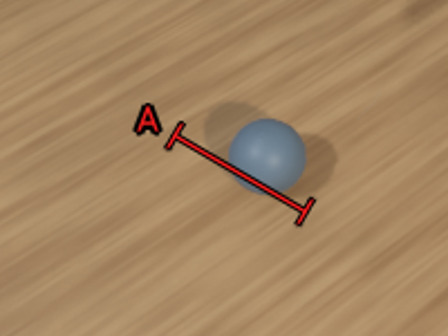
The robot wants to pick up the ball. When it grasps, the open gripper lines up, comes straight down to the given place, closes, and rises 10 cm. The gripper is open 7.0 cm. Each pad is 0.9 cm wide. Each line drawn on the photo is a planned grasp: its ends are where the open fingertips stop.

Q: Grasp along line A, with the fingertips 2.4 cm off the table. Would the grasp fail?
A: Yes.
